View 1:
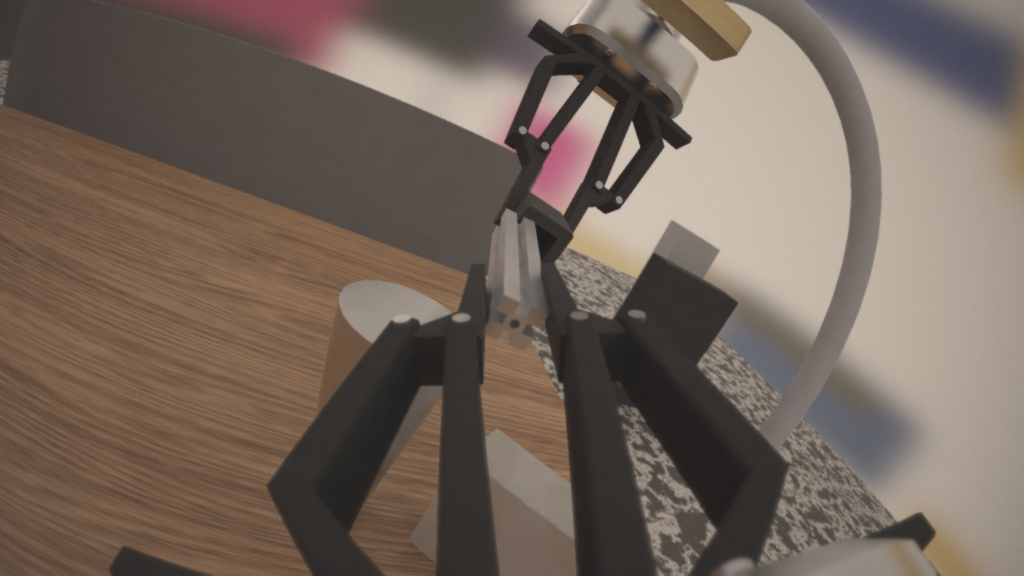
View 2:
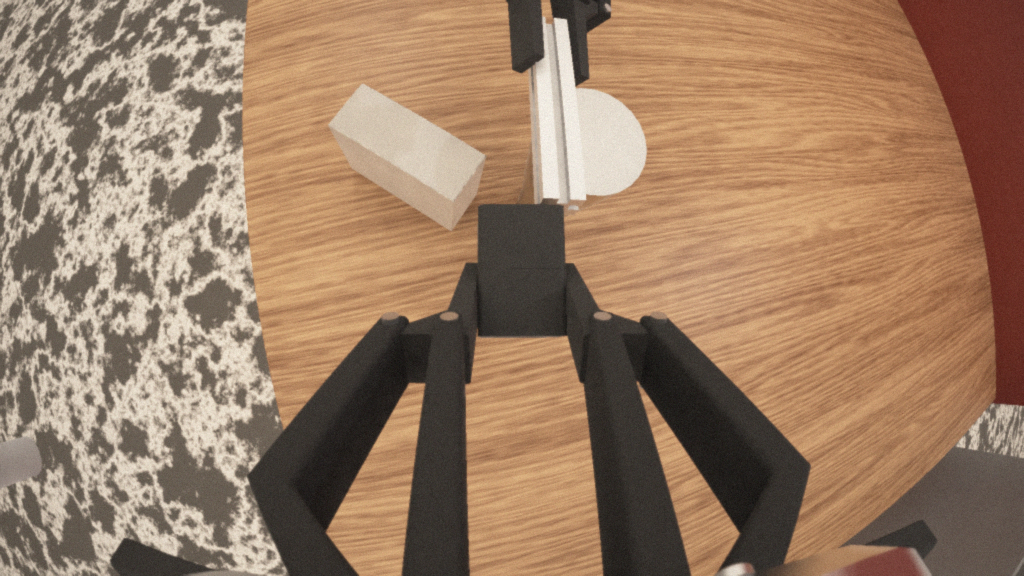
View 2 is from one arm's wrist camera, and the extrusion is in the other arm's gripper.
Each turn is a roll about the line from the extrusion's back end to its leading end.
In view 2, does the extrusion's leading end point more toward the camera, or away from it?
toward
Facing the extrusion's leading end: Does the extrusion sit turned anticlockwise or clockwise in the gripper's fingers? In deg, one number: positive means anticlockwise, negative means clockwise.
27
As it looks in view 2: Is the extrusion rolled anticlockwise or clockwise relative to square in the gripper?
anticlockwise
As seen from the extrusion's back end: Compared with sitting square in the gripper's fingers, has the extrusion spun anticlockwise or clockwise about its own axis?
clockwise
